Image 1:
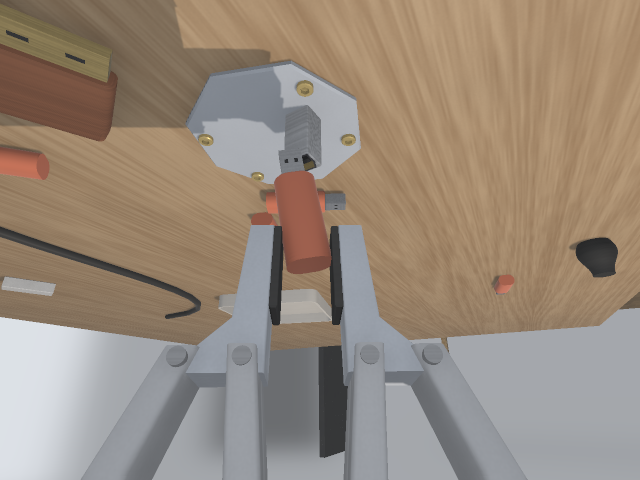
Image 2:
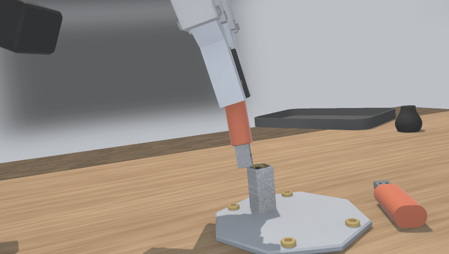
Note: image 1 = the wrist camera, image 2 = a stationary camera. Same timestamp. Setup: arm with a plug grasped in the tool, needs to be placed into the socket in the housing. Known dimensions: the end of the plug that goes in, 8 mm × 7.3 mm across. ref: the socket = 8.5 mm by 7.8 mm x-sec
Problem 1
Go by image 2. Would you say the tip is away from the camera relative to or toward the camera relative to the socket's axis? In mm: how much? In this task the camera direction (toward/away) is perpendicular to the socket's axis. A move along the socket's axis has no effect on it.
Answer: toward, 4.1 mm
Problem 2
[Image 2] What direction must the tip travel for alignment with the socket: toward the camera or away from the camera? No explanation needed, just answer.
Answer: away
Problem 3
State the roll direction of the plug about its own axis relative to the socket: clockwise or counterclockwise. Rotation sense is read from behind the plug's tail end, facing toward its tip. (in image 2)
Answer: clockwise
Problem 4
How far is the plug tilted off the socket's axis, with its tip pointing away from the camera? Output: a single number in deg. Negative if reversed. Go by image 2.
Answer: -10
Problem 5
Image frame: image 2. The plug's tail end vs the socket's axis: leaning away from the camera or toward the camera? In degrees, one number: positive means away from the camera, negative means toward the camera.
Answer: 10
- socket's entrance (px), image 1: (302, 164)
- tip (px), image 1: (289, 155)
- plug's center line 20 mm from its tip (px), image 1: (297, 198)
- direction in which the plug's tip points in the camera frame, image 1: [-0.18, -0.85, 0.50]
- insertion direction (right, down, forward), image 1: [-0.01, -0.91, 0.41]
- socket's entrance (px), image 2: (259, 166)
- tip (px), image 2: (246, 167)
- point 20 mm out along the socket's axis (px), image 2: (256, 129)
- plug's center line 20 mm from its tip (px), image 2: (239, 129)
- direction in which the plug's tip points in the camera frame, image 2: [0.17, 0.98, -0.05]
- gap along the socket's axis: 1.1 mm
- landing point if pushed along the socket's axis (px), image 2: (246, 169)
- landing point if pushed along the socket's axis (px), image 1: (289, 153)
